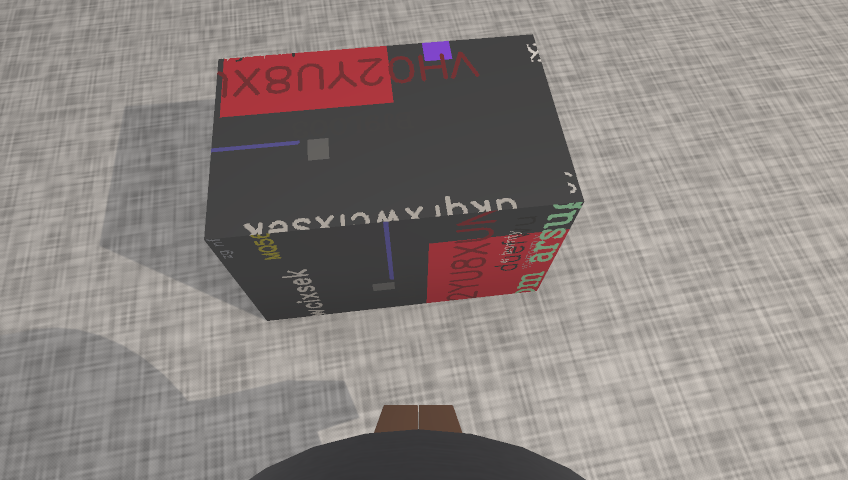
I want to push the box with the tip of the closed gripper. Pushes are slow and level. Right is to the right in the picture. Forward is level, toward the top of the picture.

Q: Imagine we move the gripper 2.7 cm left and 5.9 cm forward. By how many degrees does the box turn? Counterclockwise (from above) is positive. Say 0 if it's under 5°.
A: -21

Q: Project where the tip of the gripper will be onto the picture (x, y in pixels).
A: [328, 215]

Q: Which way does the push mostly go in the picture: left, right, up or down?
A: up

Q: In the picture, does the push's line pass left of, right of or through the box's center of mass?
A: Left of it

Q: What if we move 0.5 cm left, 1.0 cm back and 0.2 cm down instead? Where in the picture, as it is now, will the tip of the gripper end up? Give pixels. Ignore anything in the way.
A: [398, 471]

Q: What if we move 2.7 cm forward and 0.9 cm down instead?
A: [418, 330]

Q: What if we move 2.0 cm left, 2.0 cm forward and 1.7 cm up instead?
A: [334, 322]
